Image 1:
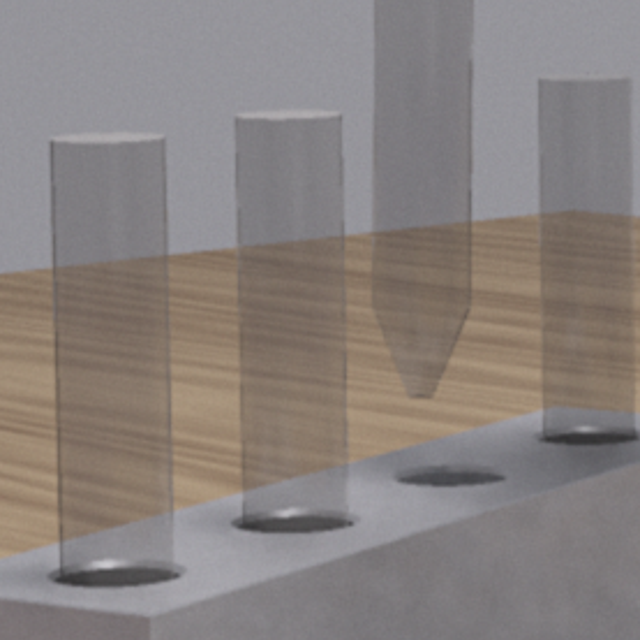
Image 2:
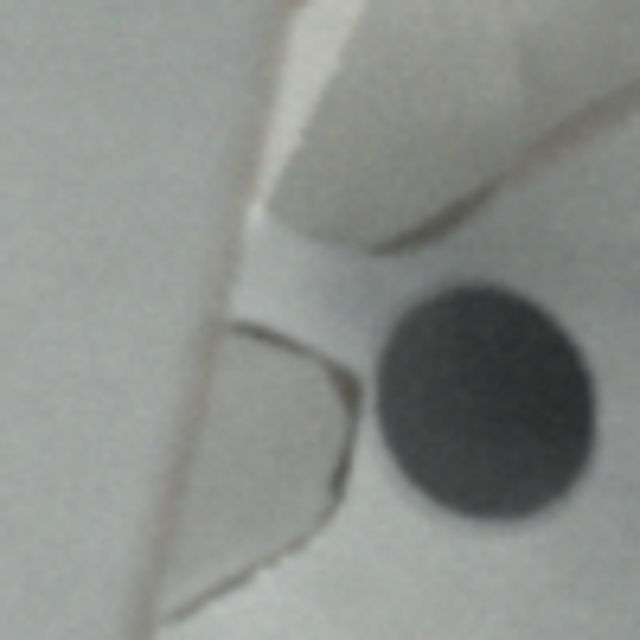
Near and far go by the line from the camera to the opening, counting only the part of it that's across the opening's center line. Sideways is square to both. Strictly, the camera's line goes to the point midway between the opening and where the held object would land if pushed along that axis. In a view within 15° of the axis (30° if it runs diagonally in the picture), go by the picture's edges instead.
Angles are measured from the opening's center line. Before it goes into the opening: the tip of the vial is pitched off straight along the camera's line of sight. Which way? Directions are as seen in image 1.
Toward the lens

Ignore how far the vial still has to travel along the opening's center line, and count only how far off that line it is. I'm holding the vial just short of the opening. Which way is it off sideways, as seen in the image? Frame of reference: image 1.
Left.

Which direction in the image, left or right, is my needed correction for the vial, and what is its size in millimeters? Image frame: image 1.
Right, 4.9 mm

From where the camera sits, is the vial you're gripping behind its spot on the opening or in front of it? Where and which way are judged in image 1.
Behind

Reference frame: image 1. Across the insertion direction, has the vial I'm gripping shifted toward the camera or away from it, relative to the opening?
It has shifted away from the camera.
